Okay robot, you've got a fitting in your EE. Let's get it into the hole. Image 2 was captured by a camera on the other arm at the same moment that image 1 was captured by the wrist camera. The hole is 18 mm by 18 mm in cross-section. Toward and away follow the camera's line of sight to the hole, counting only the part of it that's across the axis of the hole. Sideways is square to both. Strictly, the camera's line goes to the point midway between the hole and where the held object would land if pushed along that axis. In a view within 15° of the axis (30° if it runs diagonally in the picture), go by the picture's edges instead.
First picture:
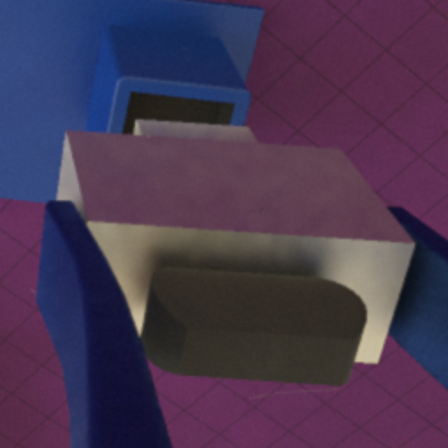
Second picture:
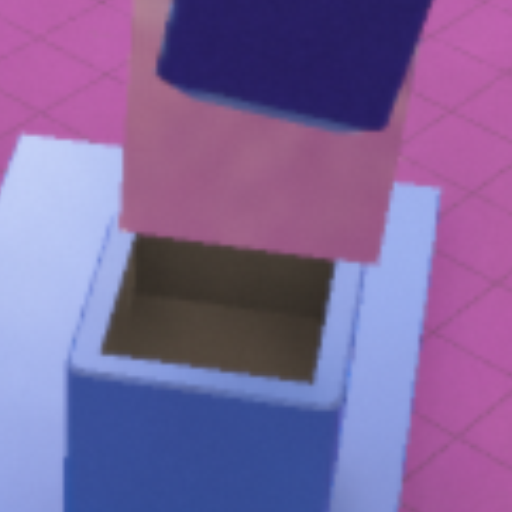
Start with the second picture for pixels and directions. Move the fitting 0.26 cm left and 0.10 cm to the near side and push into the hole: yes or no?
No. Swing the fitting's back end 2.5 degrees to the far side, pivoting on its tip. Then make that move, and guide it straight in.
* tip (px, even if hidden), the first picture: (181,170)
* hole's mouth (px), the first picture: (172,143)
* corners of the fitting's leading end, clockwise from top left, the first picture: (137,119), (243,126), (223,218), (122,211)
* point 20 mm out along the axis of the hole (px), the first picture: (192,202)
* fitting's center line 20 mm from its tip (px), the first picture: (211,236)
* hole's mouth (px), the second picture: (221,301)
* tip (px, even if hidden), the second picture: (266,158)
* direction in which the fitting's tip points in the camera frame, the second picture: [-0.03, 0.66, 0.75]
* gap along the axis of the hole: 1.43 cm
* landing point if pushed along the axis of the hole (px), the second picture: (253,296)
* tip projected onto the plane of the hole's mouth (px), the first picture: (168,129)
